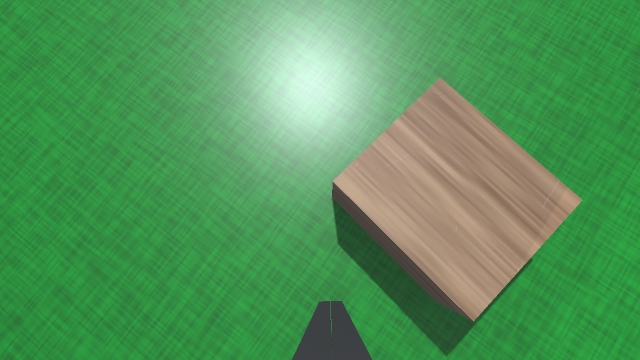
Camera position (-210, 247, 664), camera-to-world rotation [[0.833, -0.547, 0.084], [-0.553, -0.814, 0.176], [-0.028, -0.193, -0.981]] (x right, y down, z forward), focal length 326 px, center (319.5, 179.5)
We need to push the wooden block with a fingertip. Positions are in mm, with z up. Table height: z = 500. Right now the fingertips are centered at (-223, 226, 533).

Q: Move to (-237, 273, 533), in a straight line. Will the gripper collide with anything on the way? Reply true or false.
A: false

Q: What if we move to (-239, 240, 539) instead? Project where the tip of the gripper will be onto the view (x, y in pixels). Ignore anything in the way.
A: (275, 305)

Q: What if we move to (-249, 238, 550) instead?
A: (245, 334)

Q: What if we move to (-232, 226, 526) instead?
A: (312, 320)
